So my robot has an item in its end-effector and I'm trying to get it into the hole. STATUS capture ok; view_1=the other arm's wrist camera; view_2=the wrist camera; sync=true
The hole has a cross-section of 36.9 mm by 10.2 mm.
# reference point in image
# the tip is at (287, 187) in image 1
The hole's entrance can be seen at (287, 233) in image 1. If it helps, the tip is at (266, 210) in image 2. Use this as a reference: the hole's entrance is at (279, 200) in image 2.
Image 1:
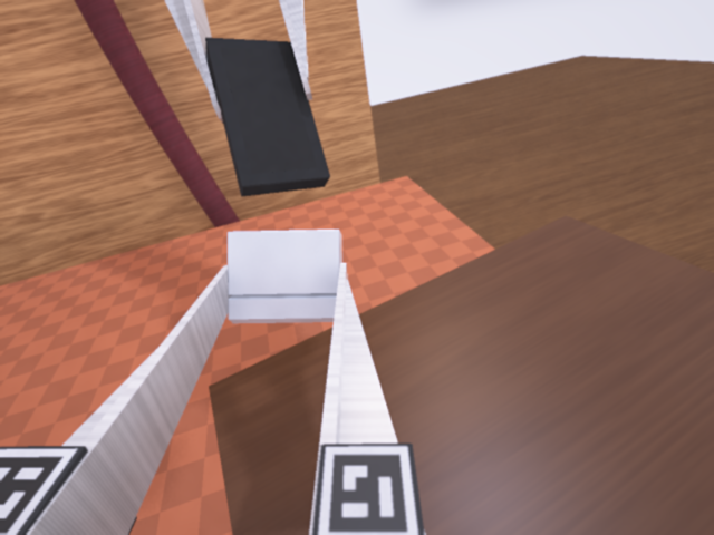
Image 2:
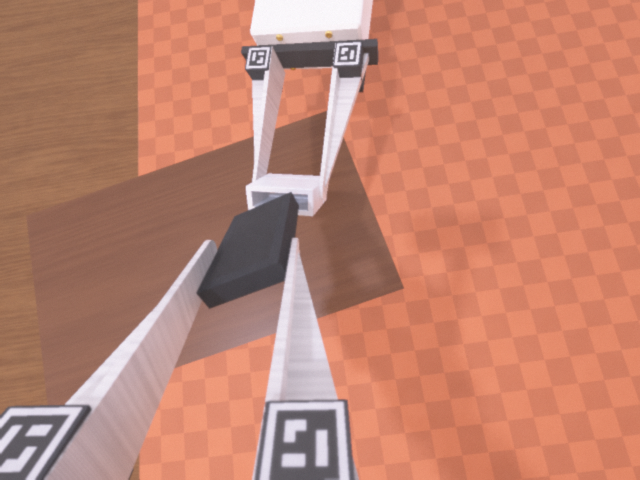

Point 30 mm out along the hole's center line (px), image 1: (286, 160)
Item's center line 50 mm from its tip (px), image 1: (258, 80)
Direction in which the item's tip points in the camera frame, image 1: [0.27, 0.95, -0.14]
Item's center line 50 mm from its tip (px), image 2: (250, 261)
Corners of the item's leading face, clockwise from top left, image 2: (235, 216), (291, 192), (298, 205), (243, 228)
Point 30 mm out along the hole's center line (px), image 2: (258, 217)
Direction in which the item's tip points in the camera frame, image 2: [-0.01, -0.51, 0.86]
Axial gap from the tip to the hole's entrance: 0.019 m
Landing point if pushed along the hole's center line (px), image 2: (279, 200)
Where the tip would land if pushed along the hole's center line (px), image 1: (287, 233)

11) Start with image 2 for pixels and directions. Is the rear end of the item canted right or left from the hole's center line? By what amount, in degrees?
Right, 15°

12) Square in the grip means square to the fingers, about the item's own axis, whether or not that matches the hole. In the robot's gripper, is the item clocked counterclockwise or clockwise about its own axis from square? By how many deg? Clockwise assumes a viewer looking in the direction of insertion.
Counterclockwise, 23°

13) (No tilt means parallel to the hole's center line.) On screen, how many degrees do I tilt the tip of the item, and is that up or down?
6°, down

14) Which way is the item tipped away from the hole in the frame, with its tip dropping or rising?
rising

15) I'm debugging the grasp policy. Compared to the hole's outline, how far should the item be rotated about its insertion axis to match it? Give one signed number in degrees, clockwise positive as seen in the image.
23°

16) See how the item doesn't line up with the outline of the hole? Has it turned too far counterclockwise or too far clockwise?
counterclockwise
